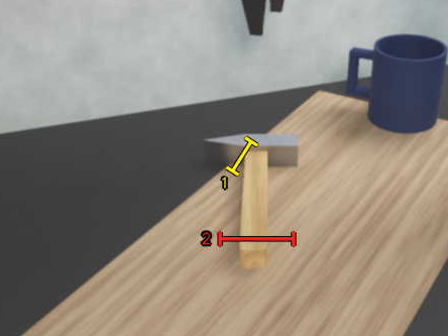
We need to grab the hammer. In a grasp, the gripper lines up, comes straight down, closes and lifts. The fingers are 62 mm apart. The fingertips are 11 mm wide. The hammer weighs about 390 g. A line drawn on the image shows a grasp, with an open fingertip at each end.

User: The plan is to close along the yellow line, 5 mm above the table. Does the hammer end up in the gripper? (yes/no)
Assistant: yes
